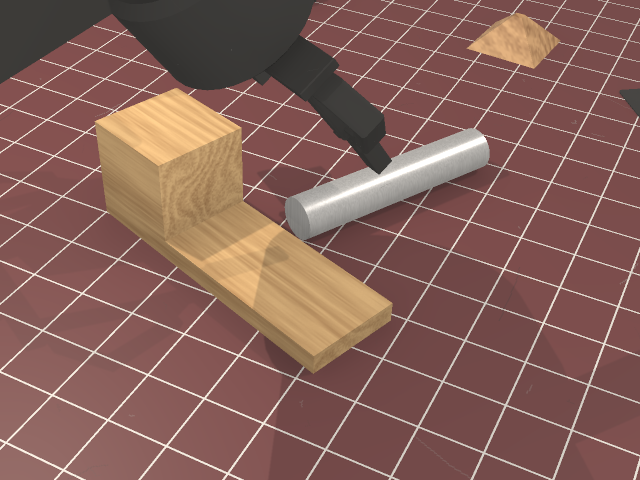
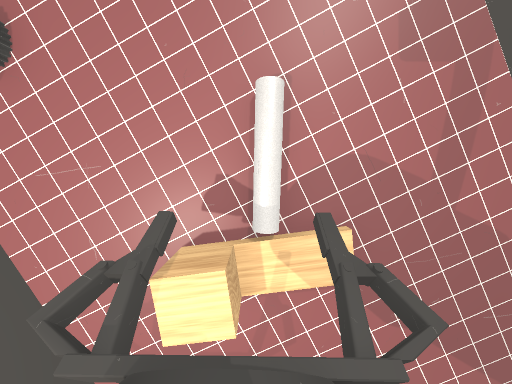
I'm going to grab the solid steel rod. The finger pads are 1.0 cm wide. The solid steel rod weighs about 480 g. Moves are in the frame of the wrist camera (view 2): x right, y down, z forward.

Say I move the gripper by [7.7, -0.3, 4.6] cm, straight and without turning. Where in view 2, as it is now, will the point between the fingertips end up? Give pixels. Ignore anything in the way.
[331, 207]

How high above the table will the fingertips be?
1.3 cm

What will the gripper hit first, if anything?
The solid steel rod

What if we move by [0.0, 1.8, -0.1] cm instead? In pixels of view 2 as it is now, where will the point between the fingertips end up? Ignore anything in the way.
[244, 243]

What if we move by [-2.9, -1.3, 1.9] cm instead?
[208, 197]
